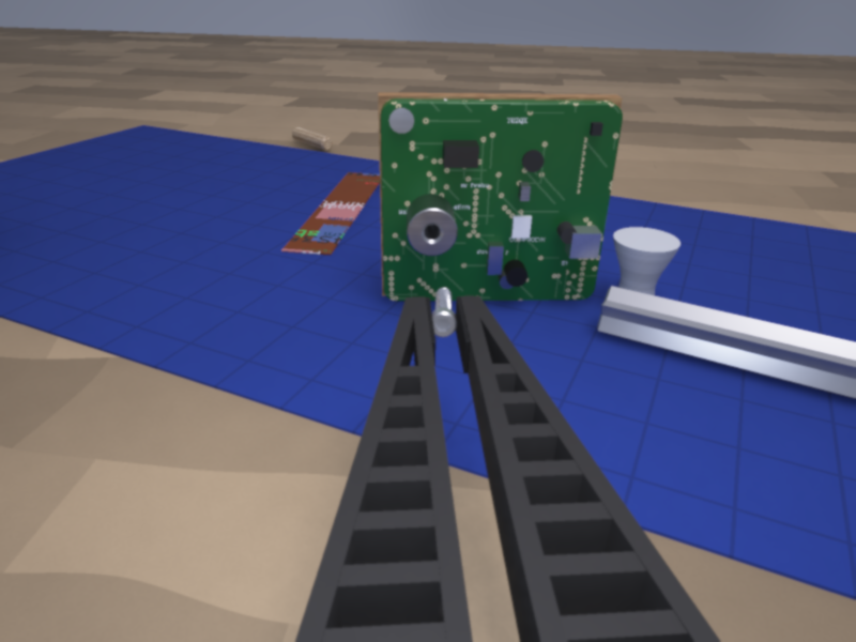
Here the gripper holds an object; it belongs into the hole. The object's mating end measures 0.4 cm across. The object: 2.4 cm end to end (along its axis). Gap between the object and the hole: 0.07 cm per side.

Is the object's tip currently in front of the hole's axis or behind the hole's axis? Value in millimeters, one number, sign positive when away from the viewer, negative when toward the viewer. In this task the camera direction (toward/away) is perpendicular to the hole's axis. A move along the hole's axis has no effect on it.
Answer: +0.3
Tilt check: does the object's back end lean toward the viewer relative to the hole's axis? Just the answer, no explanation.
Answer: Yes
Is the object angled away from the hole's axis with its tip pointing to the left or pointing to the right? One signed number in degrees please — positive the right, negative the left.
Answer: +3
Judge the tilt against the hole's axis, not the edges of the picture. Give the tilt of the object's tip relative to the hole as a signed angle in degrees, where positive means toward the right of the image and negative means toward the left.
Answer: +3°
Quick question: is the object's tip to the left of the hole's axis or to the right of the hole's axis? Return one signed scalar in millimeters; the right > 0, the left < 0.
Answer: +0.7
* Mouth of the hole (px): [432, 233]
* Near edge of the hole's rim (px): [431, 225]
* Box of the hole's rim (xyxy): [424, 225, 440, 240]
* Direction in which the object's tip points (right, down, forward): [0.03, -0.34, 0.94]
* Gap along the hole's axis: 42.8 mm
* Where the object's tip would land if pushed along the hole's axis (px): [434, 233]
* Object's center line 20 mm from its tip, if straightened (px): [449, 333]
